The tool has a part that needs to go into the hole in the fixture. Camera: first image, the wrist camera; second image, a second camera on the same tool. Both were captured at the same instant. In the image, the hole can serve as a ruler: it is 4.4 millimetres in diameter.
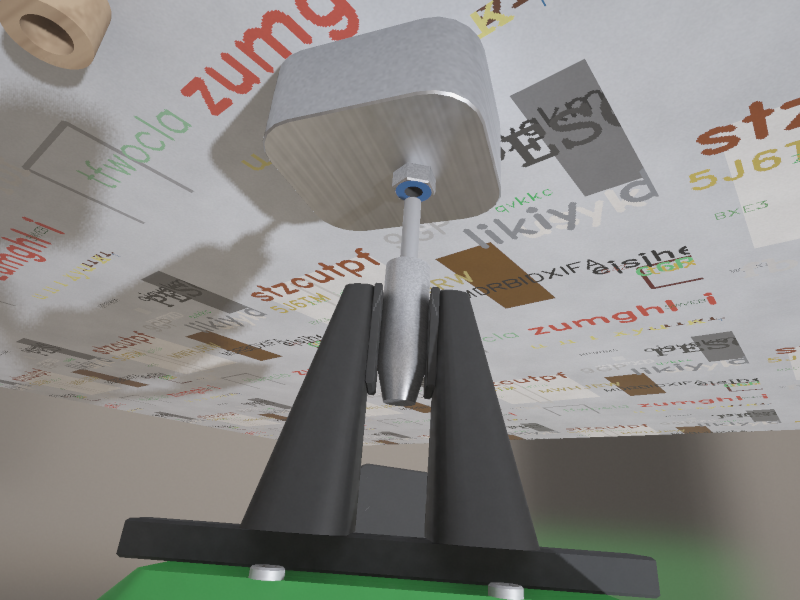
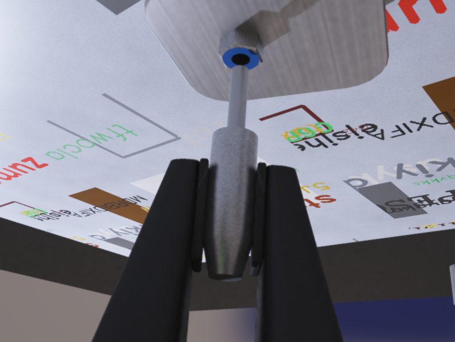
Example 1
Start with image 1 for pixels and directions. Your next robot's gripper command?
It's lined up and straight, so push it straight in.
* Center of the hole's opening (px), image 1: [413, 191]
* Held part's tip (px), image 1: [412, 199]
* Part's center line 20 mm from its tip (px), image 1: [407, 275]
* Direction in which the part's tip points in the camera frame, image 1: [0.07, -0.91, 0.41]
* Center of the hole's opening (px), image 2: [240, 59]
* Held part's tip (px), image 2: [240, 68]
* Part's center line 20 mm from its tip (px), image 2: [234, 146]
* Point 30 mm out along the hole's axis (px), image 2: [232, 178]
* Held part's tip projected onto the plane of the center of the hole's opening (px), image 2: [240, 59]
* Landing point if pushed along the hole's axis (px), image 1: [413, 191]
